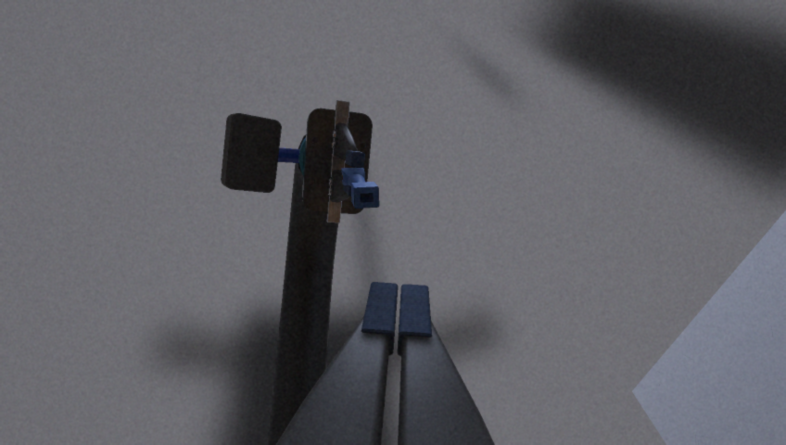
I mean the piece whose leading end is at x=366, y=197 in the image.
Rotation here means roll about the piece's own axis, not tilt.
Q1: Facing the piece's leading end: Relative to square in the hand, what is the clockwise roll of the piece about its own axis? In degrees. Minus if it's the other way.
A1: -8
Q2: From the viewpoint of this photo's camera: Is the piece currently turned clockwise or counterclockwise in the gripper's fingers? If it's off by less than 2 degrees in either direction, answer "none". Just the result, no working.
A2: Counterclockwise
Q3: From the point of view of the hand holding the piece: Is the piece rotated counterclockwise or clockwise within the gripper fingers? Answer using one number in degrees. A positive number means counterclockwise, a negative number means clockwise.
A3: -8
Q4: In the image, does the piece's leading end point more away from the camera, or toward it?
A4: Toward
